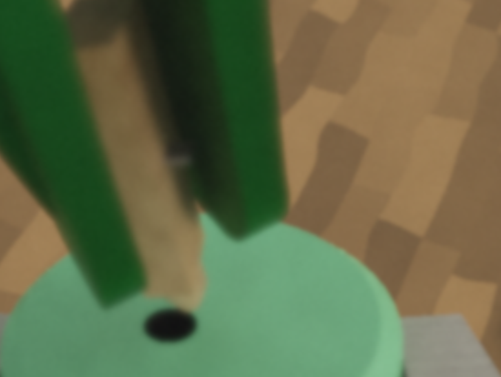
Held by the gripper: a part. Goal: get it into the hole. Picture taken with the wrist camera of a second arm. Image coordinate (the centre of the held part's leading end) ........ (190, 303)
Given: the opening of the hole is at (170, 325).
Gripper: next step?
Swing the part's tail end 10.2° right and 4.4° to the far side, pivoting on its tip. Shift the part 1.9 mm left and 0.7 mm to the near side. Then push it straight in.
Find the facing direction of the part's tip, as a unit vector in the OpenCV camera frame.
[0.16, 0.89, 0.42]
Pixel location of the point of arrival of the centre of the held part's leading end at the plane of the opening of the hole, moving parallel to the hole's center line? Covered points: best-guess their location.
(191, 317)
